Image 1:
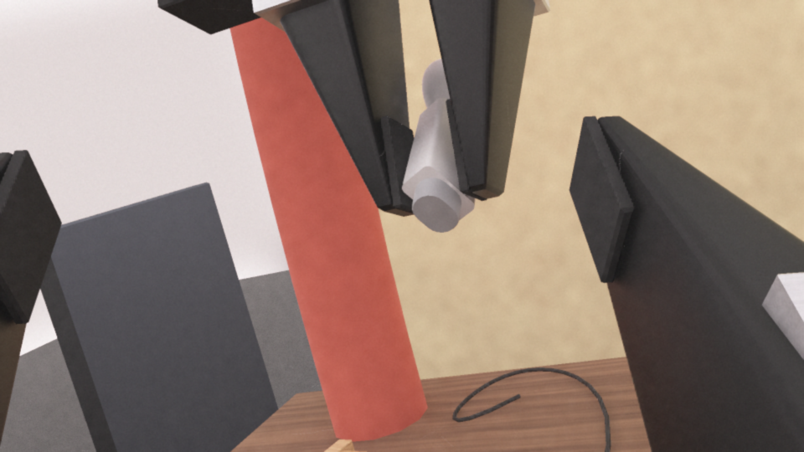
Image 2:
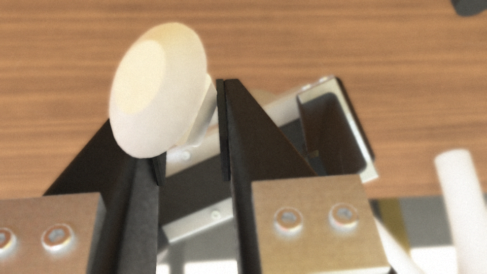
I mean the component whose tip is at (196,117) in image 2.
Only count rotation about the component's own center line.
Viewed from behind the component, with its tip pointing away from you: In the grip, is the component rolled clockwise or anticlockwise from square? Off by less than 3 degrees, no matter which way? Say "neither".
Clockwise

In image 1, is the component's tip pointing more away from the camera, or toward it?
Toward

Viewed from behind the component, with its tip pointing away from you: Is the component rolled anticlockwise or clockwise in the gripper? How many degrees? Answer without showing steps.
26 degrees clockwise

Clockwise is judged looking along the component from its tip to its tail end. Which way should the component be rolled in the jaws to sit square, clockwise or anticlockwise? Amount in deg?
26 degrees clockwise

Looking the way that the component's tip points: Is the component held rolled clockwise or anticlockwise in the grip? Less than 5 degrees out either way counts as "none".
Clockwise
